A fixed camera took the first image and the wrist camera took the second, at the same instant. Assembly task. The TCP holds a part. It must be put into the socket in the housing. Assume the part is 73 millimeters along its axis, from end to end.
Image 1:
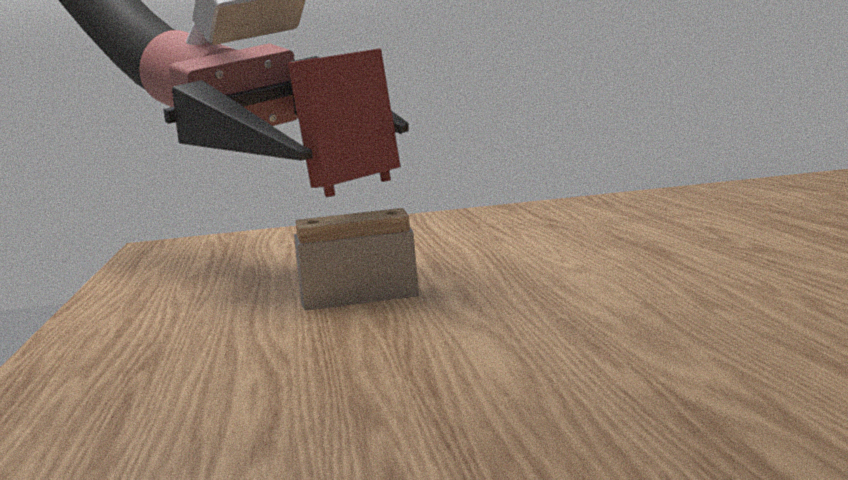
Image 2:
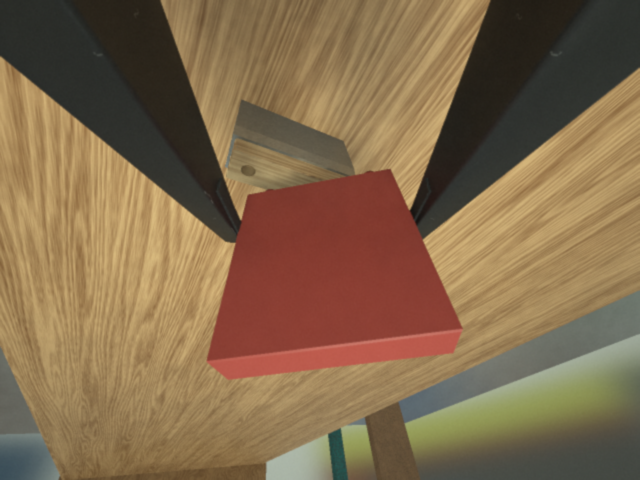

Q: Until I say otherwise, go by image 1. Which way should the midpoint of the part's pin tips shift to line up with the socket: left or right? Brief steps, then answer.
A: Leading end at [359, 188], socket at [352, 217]
Gap along the axis ≈ 11.6 mm
Pushed straight in, it lands at [360, 209]
Its miss has a component of 8.9 px right
Scale that way ≈ 1.85 px/mm
Offset = 8.9 / 1.85 = 4.8 mm
Final answer: Left

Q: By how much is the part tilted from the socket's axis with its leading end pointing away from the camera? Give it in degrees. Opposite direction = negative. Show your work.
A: If it were straight, the part would be seen about 75° from end-on
It's seen about 84° from end-on
Its back end leans 84 - 75 = 9° away from the camera, so its leading end points toward the camera
Final answer: -9

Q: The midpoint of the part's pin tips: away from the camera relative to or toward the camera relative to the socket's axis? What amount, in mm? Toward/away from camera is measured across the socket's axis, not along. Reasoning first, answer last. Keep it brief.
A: Image 1: leading end at [359, 188], socket at [352, 217]
Image 2: leading end at [319, 185], socket at [292, 184]
Let g be the gap along the axis, d the offset away from image 1's camera, and s the offset to the right in image 1
s ≈ 4.8 mm
In image 1 it looks 15.5 mm out along the axis: 0.96 g + 0.28 d = 15.5
In image 2 it looks -0.2 mm out along the axis: 0.69 g - 0.64 d + 0.34 s = -0.2
Solving: g = 11.6 mm, d = 15.4 mm
Final answer: 15.4 mm away

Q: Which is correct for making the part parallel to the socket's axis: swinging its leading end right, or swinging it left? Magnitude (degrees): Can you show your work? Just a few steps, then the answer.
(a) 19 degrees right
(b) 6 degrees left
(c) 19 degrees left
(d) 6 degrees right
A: Leading end at [359, 188]
50 mm back along its center line: [343, 97]
If it were straight, that would be at [352, 98]
The difference has a component of 9.1 px left
At about 1.87 px/mm, that's 9.1 / 1.87 = 4.9 mm
Its back end leans asin(4.9 / 50) = 6° that way, so its leading end points right
Final answer: b

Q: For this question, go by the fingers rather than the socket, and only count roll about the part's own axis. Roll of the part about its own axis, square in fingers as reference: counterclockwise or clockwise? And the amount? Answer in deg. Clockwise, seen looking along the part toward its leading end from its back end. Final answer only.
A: 10 degrees counterclockwise

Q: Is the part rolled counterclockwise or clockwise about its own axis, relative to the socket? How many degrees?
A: 36 degrees counterclockwise
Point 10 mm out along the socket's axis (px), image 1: [350, 199]
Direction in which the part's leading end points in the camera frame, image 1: [0.16, 0.97, 0.16]
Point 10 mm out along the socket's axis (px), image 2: [292, 199]
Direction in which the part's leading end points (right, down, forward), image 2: [-0.05, -0.69, 0.72]
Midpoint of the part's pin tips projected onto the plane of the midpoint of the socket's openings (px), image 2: [318, 167]
